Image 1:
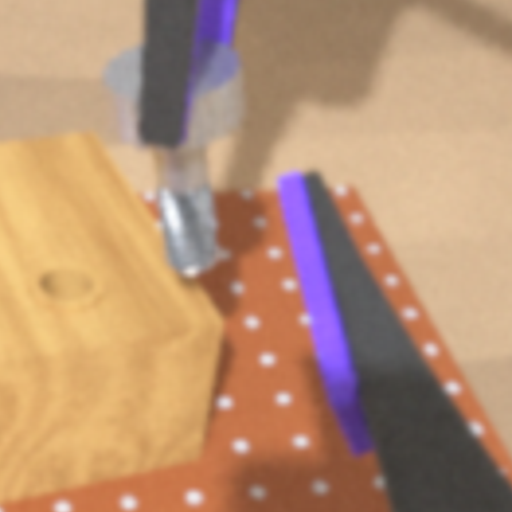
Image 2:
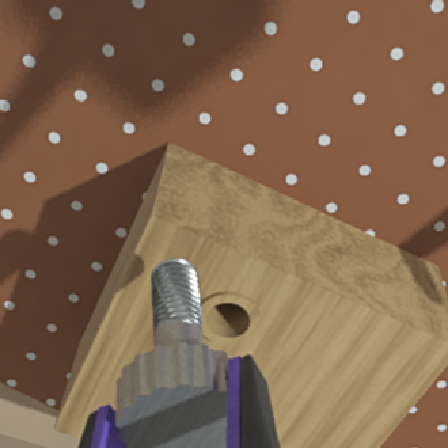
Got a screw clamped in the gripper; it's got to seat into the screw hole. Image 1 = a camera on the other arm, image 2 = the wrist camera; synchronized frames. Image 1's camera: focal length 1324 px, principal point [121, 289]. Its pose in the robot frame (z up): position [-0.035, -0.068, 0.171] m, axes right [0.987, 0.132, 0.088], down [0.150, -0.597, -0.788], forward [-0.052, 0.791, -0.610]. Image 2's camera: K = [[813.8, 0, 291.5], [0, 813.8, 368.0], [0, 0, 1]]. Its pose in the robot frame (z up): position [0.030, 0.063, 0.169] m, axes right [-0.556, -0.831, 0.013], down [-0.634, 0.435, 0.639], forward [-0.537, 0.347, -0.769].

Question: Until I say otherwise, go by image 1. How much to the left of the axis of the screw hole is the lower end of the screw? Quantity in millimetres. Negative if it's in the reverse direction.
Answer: -23.5
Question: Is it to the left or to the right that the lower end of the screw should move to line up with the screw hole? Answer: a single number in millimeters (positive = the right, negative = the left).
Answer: -23.5
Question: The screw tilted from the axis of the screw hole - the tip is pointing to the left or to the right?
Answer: Right
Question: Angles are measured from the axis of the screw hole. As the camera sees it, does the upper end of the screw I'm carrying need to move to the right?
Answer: Yes
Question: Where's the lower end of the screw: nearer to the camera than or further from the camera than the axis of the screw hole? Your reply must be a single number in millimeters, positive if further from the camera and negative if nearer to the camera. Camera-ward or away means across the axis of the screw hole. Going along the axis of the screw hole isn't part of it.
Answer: -5.8
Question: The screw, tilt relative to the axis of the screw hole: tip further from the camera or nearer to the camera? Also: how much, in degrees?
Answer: Nearer, 0.1°
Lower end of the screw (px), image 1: [191, 258]
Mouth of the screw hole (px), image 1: [66, 283]
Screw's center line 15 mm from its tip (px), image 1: [184, 191]
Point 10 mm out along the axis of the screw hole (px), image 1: [69, 243]
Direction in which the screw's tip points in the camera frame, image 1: [0.12, 0.80, 0.59]
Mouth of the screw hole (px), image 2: [228, 320]
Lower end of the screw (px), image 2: [174, 275]
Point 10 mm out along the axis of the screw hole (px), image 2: [226, 346]
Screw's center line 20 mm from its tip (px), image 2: [178, 344]
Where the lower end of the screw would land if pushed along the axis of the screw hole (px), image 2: [180, 241]
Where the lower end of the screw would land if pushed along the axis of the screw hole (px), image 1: [182, 315]
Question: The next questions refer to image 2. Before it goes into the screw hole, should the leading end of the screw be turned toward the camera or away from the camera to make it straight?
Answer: away
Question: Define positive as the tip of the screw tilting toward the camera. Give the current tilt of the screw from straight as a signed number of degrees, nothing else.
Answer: 8.2
